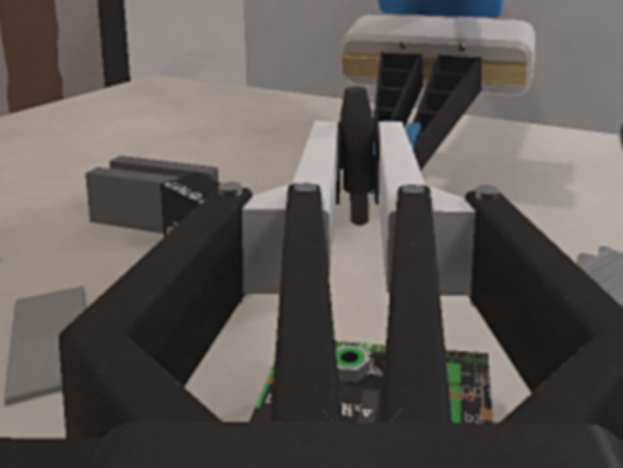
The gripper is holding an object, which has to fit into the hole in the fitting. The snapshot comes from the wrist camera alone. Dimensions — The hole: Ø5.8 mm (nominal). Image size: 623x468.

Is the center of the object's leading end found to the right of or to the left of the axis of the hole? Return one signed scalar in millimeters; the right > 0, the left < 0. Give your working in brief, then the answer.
Lower end at [360, 223], hole at [349, 357]
Gap along the axis ≈ 43.3 mm
Pushed straight in, it lands at [360, 355]
Its miss has a component of 11.2 px to the right
Scale that way ≈ 3.29 px/mm
Offset = 11.2 / 3.29 = 3.4 mm
Final answer: 3.4
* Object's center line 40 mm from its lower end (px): [355, 90]
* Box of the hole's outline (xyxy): [340, 351, 359, 363]
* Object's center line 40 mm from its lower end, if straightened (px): [359, 90]
